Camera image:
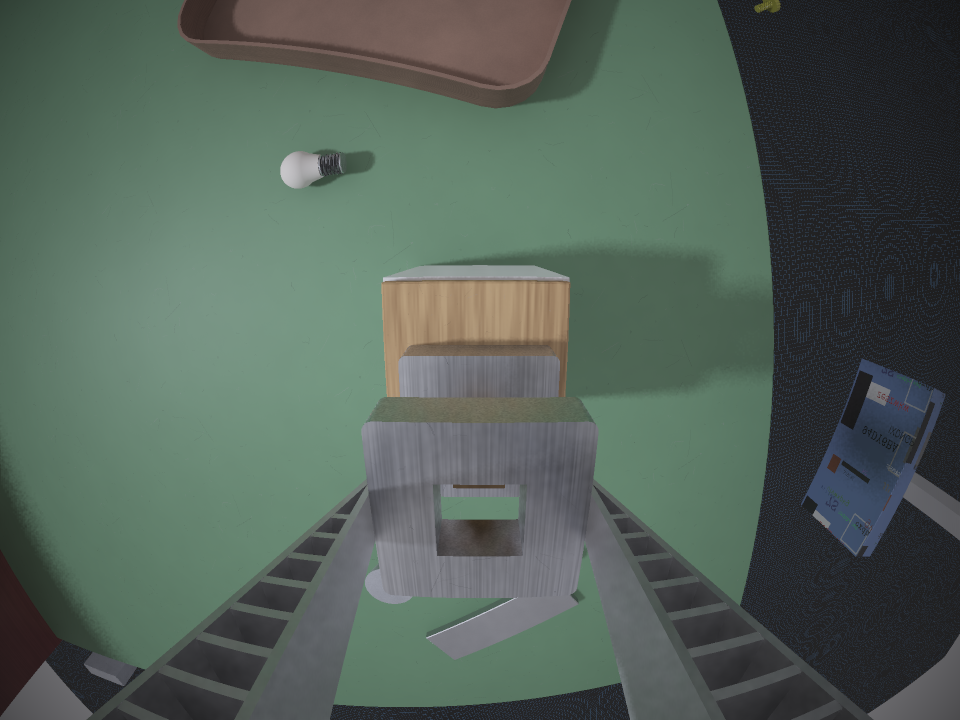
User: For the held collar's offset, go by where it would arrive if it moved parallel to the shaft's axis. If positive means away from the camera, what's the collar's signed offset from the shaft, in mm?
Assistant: +2 mm
